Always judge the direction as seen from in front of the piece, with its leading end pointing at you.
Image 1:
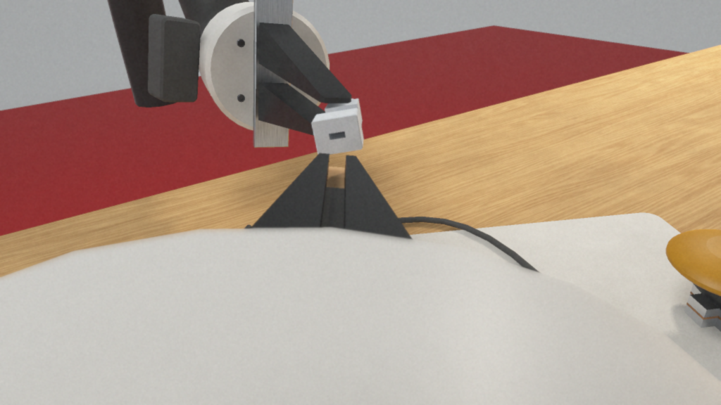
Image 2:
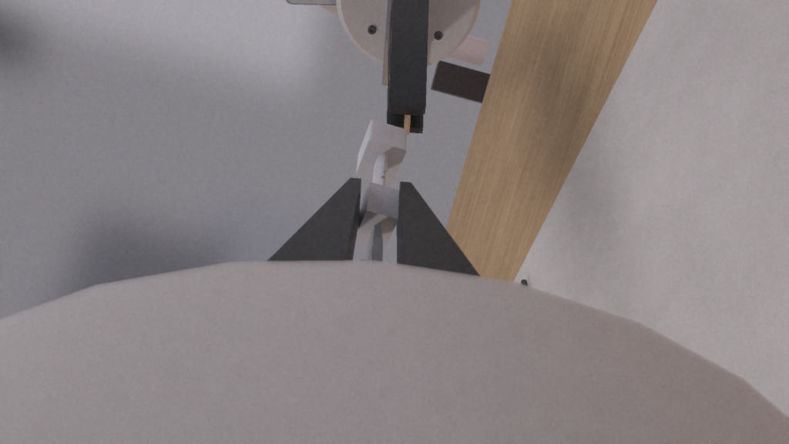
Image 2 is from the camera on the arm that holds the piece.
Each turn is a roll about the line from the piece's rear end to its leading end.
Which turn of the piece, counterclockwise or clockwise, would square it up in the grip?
Clockwise
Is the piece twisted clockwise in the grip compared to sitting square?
No
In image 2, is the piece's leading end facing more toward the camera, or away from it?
Away
